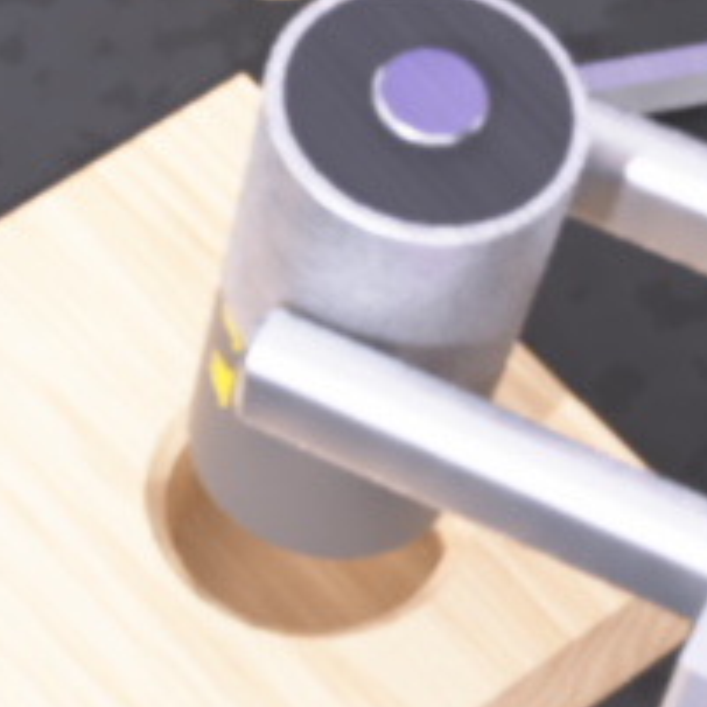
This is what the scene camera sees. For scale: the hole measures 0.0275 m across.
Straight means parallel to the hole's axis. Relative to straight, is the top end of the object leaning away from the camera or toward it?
It leans 2 degrees toward the camera.
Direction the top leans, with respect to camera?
Toward the camera.
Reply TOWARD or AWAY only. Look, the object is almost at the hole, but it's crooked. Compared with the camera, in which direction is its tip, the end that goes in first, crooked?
AWAY
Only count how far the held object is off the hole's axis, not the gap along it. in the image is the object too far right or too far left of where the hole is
too far right
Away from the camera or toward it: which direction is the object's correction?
Away from the camera.
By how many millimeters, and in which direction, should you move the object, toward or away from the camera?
1 mm away from the camera
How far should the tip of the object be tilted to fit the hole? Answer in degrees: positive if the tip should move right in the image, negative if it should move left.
+6°
